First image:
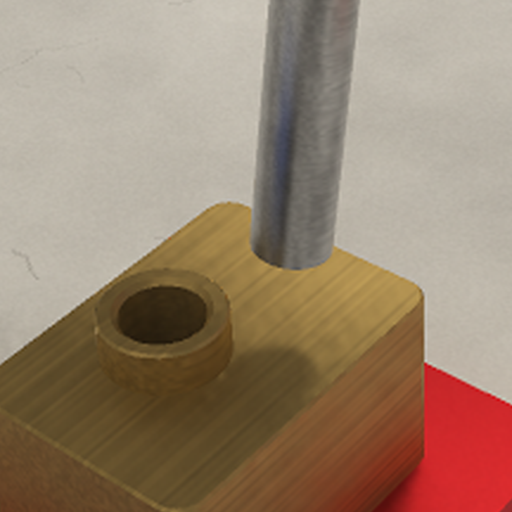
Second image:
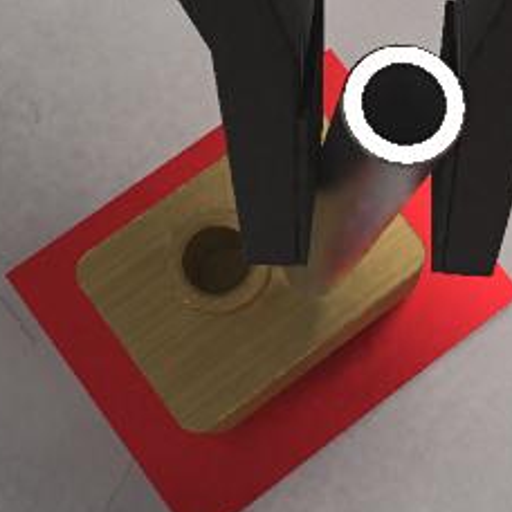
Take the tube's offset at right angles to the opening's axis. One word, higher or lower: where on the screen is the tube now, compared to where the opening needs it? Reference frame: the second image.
lower
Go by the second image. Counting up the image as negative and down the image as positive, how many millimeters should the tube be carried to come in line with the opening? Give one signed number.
-2.1 mm
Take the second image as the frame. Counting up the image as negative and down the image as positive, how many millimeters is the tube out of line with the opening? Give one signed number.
+2.1 mm
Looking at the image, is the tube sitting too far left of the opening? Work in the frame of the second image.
No
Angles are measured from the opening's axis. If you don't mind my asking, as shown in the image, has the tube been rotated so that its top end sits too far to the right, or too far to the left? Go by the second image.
Its top end sits 7° too far to the right.
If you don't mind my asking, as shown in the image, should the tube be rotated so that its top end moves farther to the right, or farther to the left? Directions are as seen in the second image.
Its top end should move 7° farther to the left.
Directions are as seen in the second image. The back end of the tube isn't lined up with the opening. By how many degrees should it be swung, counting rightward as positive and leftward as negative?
-7°
